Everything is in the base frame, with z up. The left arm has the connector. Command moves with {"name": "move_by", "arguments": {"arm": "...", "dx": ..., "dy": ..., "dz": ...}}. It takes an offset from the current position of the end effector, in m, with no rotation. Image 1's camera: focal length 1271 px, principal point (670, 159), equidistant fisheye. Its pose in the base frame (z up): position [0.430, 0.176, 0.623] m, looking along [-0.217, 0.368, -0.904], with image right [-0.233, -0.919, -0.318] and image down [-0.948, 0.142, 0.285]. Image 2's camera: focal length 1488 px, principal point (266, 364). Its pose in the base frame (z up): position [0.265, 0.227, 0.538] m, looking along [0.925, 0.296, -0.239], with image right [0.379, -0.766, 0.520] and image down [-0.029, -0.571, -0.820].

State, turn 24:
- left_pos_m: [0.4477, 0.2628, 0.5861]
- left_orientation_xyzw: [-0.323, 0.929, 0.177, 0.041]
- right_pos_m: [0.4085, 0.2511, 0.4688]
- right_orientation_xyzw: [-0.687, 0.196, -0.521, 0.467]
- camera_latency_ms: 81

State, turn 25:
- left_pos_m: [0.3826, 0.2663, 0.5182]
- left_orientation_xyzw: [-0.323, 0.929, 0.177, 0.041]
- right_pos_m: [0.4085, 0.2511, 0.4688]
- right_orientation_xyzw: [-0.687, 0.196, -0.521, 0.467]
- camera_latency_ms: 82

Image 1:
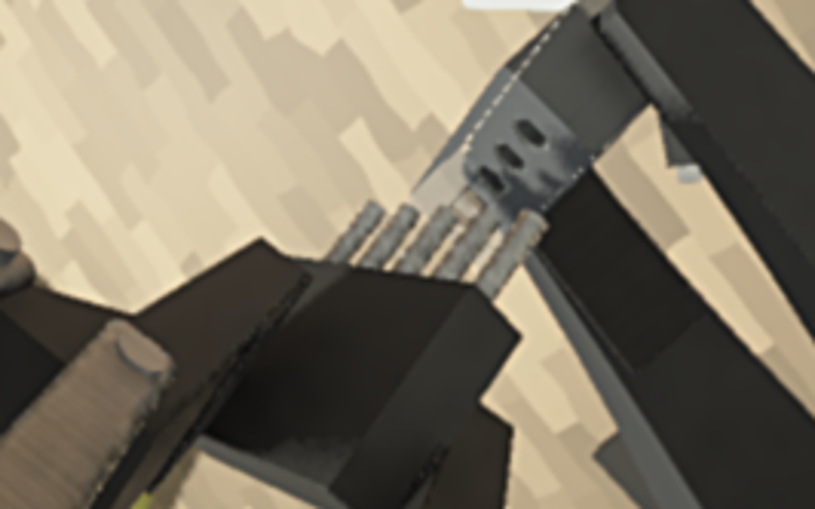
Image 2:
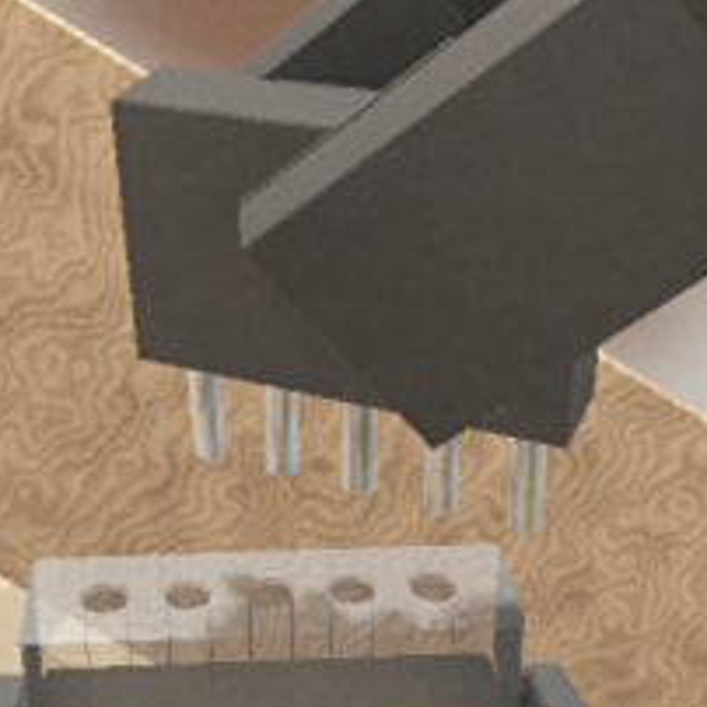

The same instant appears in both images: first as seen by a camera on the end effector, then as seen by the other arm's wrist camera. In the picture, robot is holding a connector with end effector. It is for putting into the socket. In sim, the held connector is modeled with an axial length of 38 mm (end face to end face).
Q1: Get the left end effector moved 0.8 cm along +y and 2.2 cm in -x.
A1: {"name": "move_by", "arguments": {"arm": "left", "dx": -0.0220, "dy": 0.0080, "dz": 0.0000}}

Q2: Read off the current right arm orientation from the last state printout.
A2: [-0.687, 0.196, -0.521, 0.467]

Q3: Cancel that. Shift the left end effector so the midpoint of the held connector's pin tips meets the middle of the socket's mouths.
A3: {"name": "move_by", "arguments": {"arm": "left", "dx": -0.0002, "dy": 0.0015, "dz": -0.0140}}
